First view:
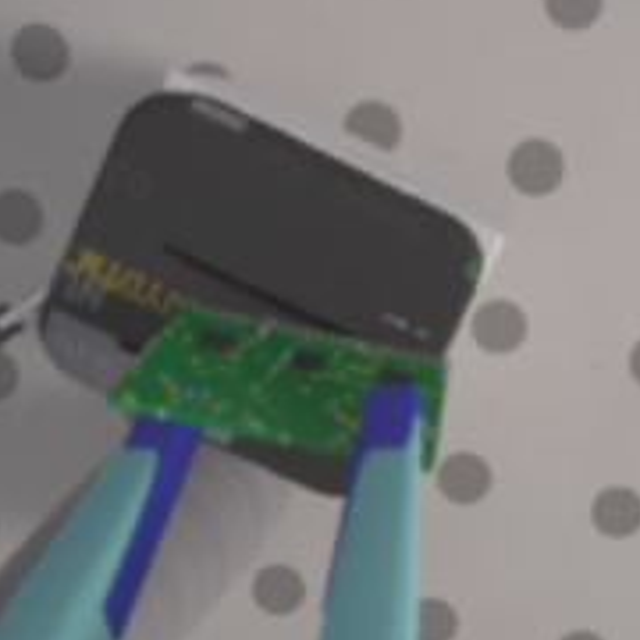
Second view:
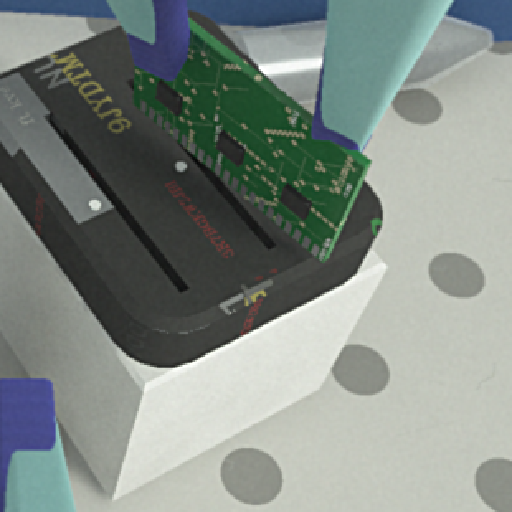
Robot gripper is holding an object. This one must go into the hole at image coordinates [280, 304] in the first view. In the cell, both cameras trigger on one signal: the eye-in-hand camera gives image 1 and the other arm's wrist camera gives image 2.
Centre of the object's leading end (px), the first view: (319, 335)
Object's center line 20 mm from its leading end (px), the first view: (293, 389)
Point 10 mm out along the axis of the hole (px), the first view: (265, 315)
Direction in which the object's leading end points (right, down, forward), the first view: [-0.01, -0.36, 0.93]
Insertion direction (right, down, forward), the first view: [0.00, -0.16, 0.99]
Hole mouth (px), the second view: (197, 159)
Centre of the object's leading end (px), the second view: (226, 178)
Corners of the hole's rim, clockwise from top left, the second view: (125, 81), (134, 78), (277, 245), (268, 250)
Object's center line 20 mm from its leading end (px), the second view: (239, 119)
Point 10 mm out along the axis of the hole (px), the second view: (207, 123)
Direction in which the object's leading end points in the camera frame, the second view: [0.09, 0.40, 0.91]
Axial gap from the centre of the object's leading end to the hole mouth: 0.004 m
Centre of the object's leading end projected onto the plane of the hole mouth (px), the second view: (222, 193)
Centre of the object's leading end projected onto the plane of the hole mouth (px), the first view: (324, 329)
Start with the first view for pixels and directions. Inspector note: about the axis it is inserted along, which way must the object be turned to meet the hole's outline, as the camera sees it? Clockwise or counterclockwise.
clockwise
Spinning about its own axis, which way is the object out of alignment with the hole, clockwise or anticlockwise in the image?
It's out anticlockwise.
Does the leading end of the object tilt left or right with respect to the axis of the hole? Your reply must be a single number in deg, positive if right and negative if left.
-0.5
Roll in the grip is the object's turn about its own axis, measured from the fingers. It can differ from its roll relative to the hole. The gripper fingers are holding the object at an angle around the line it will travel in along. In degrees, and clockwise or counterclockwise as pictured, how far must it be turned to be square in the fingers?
13.8 degrees, counterclockwise
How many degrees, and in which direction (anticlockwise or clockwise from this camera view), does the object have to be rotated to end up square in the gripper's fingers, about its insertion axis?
13.8°, anticlockwise
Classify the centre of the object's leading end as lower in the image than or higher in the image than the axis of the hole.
Lower
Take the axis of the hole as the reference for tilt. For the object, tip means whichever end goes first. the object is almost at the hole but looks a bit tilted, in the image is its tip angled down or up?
its tip is angled up.
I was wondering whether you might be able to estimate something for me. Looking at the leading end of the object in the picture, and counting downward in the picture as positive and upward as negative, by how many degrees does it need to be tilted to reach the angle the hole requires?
+12.0°
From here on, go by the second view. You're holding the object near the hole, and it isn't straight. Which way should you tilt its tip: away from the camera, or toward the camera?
toward
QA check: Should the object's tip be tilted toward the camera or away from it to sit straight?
The tip should be tilted 11.8° toward the camera.
